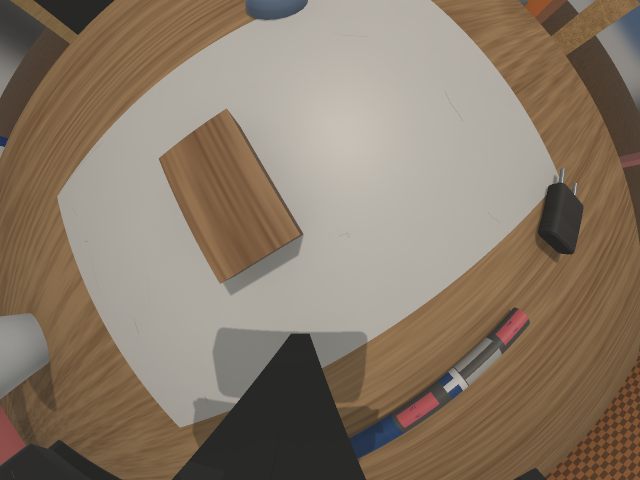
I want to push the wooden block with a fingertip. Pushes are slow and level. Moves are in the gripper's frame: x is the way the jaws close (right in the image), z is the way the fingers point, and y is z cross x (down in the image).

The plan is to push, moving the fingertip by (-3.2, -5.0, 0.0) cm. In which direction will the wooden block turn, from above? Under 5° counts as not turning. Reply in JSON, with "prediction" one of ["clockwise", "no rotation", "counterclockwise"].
{"prediction": "clockwise"}
